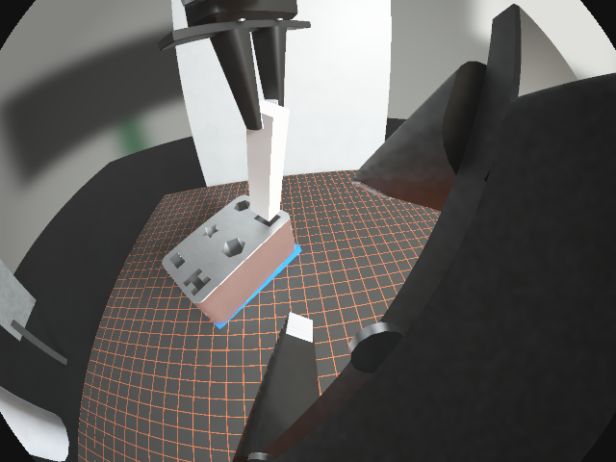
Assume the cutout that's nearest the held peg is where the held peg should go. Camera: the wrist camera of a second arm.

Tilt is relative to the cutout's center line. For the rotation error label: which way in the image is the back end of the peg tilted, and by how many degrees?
Right, 10°
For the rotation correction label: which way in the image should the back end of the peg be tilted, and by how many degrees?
Left, 10°
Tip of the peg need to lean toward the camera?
Yes
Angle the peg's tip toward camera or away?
toward
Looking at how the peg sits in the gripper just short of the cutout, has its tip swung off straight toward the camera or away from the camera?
Its tip has swung 14° away from the camera.
